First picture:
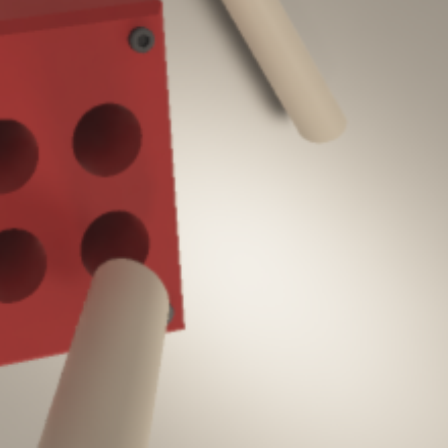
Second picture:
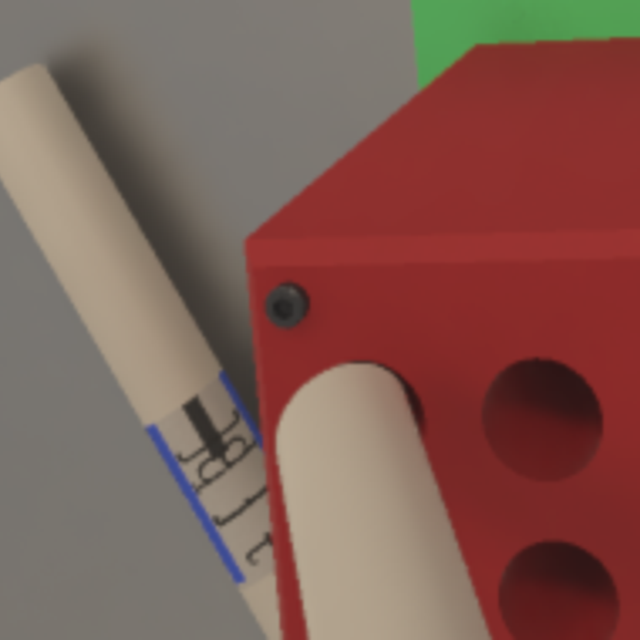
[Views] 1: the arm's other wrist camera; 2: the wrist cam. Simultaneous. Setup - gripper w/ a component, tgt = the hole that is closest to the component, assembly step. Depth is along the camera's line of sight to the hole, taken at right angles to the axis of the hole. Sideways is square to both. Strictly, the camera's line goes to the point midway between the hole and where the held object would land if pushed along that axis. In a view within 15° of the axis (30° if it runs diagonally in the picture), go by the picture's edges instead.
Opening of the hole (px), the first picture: x=115, y=247
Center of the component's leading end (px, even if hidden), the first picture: x=130, y=293
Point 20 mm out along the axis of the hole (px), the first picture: x=182, y=319
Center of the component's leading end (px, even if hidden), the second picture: x=341, y=421
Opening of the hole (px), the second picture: x=366, y=421
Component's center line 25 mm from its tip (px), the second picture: x=386, y=592
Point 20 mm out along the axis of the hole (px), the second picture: x=256, y=563
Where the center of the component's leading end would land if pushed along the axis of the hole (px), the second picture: x=373, y=382
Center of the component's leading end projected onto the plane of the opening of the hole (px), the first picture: x=111, y=271
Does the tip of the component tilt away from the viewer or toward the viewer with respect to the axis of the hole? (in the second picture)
Away
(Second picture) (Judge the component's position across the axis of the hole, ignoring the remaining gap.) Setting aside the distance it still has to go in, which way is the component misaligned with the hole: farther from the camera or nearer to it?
Nearer
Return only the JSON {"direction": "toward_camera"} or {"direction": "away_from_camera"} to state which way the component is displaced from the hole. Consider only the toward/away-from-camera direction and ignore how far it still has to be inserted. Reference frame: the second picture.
{"direction": "toward_camera"}
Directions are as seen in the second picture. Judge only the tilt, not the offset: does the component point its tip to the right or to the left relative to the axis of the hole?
Left
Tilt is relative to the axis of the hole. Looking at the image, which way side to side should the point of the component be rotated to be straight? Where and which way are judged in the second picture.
Right
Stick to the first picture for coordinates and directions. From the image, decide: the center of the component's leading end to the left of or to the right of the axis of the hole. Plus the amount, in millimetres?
Left, 3.1 mm
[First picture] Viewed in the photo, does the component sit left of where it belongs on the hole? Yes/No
Yes
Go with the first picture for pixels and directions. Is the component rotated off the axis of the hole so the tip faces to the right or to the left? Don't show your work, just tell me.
Right
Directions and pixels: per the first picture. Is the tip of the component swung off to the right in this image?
Yes.
